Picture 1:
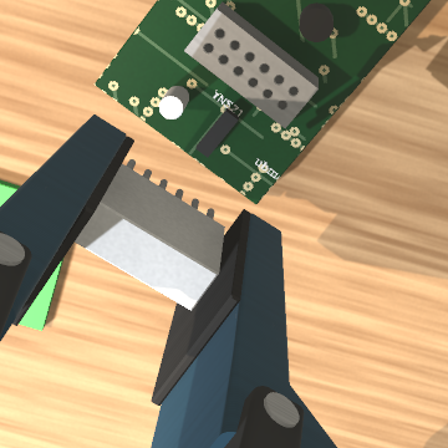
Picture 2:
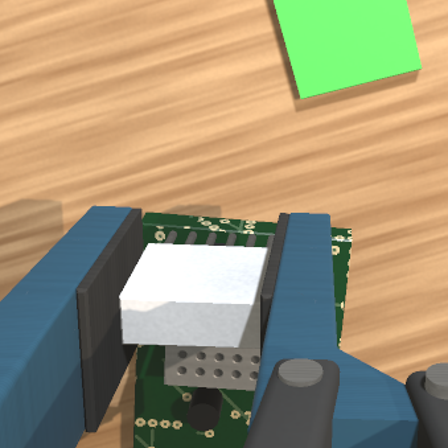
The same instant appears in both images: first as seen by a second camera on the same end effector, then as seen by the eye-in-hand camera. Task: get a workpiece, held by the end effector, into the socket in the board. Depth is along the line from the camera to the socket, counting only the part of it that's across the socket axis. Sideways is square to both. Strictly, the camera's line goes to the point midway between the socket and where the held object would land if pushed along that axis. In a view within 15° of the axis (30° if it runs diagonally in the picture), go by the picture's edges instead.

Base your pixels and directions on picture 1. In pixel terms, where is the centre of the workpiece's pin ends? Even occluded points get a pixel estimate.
[166, 194]
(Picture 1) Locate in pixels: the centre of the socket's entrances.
[251, 70]
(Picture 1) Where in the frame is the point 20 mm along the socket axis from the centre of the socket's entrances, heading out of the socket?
[242, 97]
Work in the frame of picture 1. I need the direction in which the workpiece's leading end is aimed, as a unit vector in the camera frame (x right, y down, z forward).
[-0.04, -0.27, 0.96]
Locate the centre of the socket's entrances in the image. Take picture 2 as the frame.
[227, 366]
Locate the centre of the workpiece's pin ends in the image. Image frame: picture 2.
[222, 245]
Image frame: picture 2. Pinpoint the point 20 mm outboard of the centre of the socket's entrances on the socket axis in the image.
[214, 429]
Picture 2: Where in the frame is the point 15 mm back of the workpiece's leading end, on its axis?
[208, 285]
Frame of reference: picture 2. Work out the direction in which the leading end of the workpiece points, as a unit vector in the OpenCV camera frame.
[0.00, -0.34, 0.94]
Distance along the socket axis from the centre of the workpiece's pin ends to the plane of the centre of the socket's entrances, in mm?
5.4 mm
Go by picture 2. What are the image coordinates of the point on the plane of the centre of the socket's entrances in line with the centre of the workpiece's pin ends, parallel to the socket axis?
[226, 233]
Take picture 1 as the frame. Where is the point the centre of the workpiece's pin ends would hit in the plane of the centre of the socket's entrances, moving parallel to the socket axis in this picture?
[171, 184]
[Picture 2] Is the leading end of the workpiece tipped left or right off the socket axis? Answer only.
right
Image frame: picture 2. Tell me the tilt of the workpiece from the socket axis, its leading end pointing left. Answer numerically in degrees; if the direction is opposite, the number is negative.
-2
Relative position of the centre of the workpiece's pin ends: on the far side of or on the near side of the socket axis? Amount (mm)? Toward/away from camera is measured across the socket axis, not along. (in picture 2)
27.3 mm to the near side
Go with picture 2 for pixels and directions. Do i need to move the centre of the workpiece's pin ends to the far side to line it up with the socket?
yes
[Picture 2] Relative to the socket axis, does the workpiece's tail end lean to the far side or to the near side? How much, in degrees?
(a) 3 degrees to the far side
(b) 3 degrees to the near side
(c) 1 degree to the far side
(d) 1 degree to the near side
a
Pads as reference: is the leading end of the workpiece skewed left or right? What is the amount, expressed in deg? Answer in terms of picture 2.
0 degrees
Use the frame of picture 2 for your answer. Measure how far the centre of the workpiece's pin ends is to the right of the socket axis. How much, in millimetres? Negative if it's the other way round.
-6.0
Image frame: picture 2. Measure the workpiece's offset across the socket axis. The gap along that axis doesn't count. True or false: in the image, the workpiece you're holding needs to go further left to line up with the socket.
False
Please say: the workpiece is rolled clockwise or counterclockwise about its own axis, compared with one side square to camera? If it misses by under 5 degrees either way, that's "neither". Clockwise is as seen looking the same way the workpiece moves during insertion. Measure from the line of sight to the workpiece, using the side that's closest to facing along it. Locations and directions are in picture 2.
counterclockwise
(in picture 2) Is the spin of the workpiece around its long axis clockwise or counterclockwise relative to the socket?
counterclockwise
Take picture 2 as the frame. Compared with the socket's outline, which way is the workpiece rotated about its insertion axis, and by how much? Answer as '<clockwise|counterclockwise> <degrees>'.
counterclockwise 4
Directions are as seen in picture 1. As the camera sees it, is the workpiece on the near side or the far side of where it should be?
the far side
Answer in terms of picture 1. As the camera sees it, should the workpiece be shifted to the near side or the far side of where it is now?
the near side
